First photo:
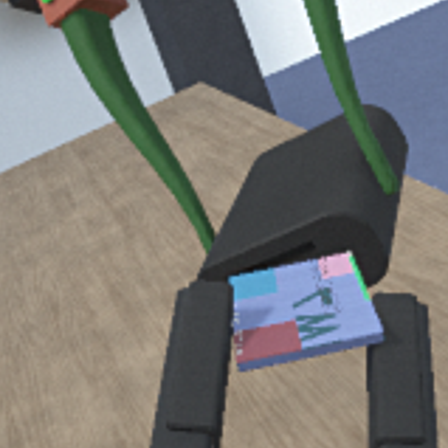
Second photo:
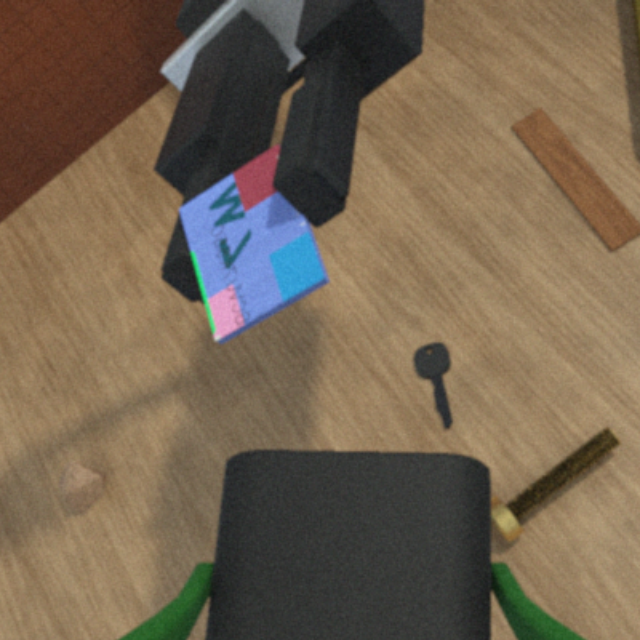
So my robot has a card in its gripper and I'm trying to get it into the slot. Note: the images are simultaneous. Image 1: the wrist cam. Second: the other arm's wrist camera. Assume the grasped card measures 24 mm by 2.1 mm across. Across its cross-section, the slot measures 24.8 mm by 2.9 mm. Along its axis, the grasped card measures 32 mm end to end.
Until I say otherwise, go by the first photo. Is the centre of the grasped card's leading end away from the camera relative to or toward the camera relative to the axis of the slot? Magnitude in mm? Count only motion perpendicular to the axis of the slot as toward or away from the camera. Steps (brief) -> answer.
The first photo: leading end at (290, 269), slot at (269, 264)
The second photo: leading end at (271, 312), slot at (367, 463)
Let g be the gap along the axis, d the offset away from the first photo's camera, and s the offset to the right in the first photo
s ≈ 4.6 mm
In the first photo it looks -0.6 mm out along the axis: 0.6 g + 0.8 d - 0.02 s = -0.6
In the second photo it looks 26.3 mm out along the axis: 0.93 g - 0.21 d - 0.3 s = 26.3
Solving: g = 25.3 mm, d = -19.6 mm
So: Toward, 19.6 mm
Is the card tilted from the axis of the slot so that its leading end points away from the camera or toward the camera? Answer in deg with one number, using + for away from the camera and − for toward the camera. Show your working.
Leading end at (290, 269)
30 mm back along its center line: (309, 346)
If it were straight, that would be at (256, 371)
The difference has a component of 34.2 px toward the camera
At about 4.43 px/mm, that's 34.2 / 4.43 = 7.7 mm
Its rear end leans asin(7.7 / 30) = 15° that way, so its leading end points away from the camera
So: 15
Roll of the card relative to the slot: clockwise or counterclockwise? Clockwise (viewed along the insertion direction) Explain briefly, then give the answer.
Across its leading end, its midline runs from (230, 281) to (351, 256)
Matched to the slot, that would run from (239, 300) to (343, 236)
So it's rolled about 22° clockwise
So: Clockwise
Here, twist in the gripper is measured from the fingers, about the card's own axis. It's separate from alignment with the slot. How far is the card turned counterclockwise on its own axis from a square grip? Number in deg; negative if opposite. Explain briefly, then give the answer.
Across its leading end, its midline runs from (230, 281) to (351, 256)
Square in the fingers, that would run from (229, 268) to (351, 269)
So it's rolled about 14° counterclockwise
So: 14
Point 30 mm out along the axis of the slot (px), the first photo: (238, 347)
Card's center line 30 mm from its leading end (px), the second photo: (232, 186)
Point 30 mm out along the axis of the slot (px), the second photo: (374, 317)
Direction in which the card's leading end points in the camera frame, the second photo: [0.29, 0.89, -0.36]
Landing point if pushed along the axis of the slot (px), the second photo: (258, 440)
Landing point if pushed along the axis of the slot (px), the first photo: (313, 203)
